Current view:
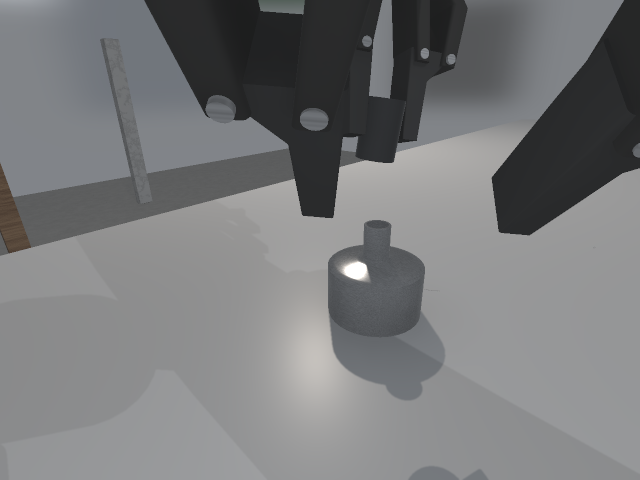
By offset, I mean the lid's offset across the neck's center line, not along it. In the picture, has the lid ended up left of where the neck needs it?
Yes

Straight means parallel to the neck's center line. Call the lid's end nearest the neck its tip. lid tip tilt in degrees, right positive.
-8

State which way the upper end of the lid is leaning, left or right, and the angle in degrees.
Right, 8 degrees

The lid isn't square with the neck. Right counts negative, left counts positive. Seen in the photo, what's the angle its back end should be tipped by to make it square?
8°

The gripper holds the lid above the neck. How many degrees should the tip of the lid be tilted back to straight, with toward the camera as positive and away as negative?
-4°

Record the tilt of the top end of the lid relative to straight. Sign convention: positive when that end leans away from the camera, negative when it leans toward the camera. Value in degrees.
4°

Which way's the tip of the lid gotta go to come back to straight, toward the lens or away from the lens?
Away
